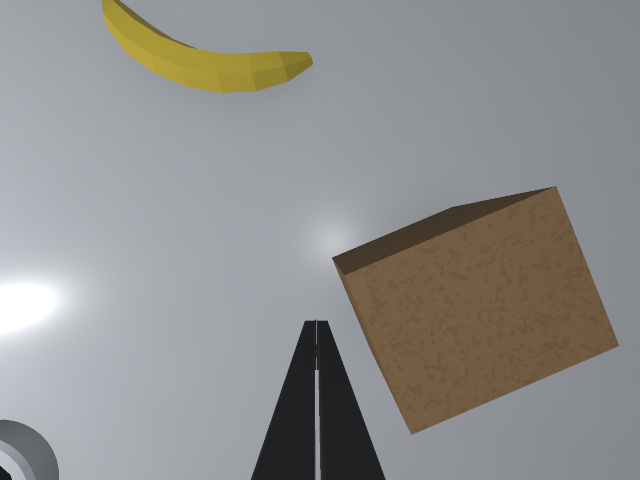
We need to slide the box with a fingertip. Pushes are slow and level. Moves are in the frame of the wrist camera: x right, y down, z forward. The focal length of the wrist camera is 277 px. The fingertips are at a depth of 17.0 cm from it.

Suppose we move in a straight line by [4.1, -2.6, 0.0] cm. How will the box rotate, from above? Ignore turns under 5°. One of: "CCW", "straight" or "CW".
CW

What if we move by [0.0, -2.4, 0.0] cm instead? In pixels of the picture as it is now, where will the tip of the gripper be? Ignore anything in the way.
[316, 289]

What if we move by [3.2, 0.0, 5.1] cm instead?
[357, 307]

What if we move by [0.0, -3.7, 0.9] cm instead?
[316, 266]

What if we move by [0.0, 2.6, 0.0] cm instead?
[316, 369]

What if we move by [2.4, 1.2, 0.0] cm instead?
[355, 347]
